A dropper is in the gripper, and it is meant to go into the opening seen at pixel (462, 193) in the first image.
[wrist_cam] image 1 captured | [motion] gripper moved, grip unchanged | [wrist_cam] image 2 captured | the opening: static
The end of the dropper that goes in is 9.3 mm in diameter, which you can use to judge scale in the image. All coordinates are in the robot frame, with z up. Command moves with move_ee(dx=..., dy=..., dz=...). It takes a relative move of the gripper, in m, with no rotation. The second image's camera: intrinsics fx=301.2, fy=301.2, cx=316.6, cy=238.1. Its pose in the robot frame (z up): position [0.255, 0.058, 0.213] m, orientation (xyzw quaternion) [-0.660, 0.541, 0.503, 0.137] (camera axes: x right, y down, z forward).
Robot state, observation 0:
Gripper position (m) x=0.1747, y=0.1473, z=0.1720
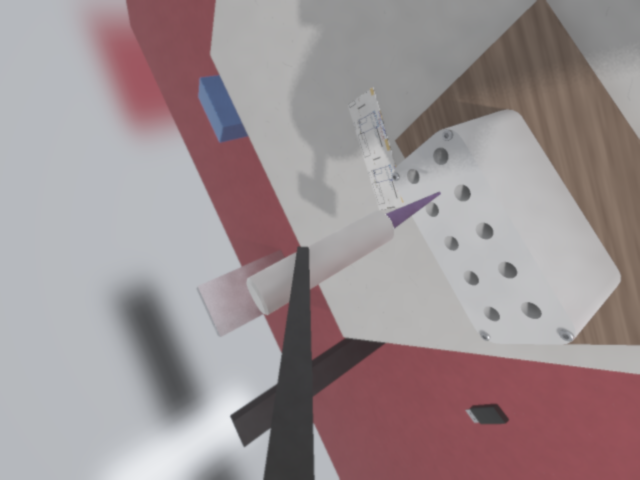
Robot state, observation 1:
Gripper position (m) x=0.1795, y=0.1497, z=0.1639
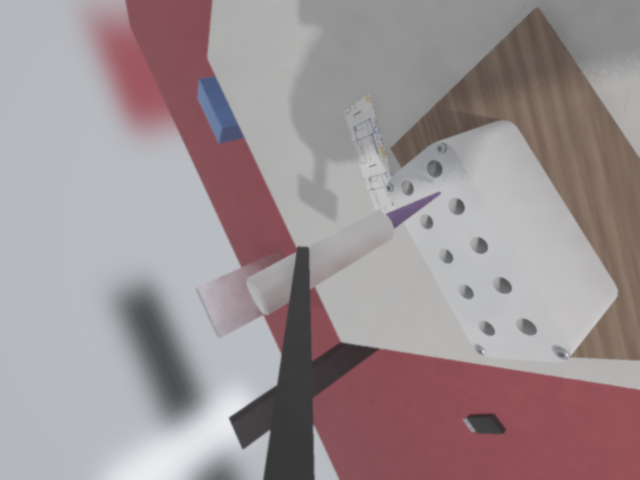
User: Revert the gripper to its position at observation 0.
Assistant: move_ee(dx=-0.0048, dy=-0.0024, dz=0.0081)
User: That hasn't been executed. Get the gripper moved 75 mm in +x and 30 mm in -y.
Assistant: move_ee(dx=0.0750, dy=-0.0300, dz=0.0000)
